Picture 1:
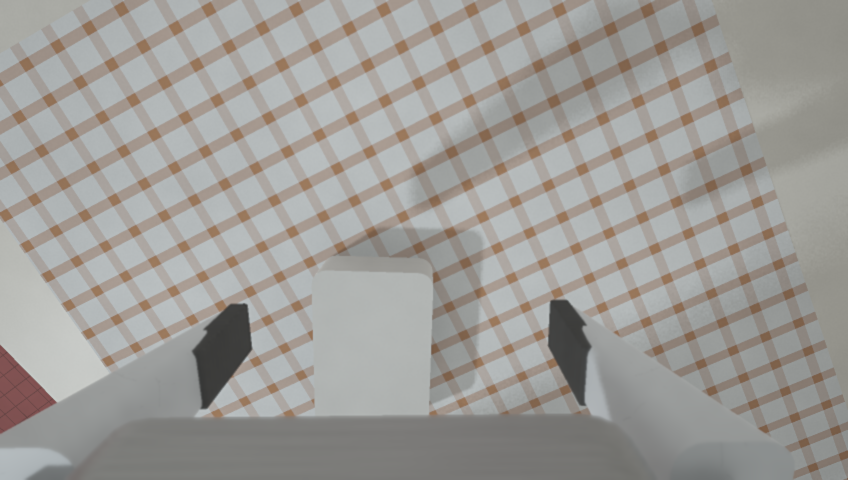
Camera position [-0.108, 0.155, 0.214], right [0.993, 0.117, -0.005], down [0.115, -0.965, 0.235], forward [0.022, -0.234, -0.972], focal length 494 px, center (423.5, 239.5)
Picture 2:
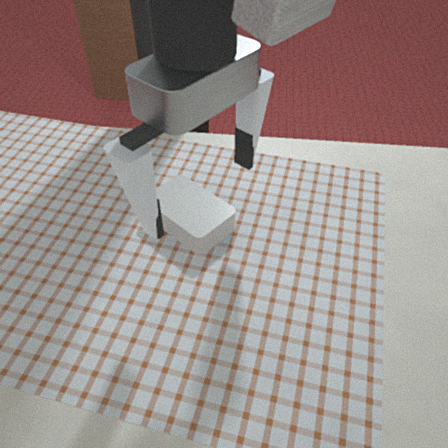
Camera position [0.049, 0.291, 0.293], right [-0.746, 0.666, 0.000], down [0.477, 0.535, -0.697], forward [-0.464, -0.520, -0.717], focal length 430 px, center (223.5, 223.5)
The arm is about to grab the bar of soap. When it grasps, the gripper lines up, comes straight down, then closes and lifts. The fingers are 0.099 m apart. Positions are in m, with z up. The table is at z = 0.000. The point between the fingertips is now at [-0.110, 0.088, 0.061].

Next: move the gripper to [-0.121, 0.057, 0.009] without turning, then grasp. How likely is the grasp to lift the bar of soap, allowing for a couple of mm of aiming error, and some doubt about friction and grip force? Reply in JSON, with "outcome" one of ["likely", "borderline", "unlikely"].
{"outcome": "likely"}
